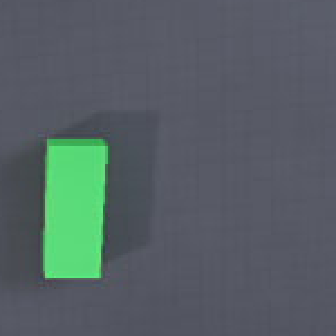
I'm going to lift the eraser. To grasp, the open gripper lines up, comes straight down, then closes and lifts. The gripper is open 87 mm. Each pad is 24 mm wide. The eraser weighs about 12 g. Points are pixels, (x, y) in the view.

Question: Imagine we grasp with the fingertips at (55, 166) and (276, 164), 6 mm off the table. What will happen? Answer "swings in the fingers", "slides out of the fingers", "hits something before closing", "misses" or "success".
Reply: hits something before closing
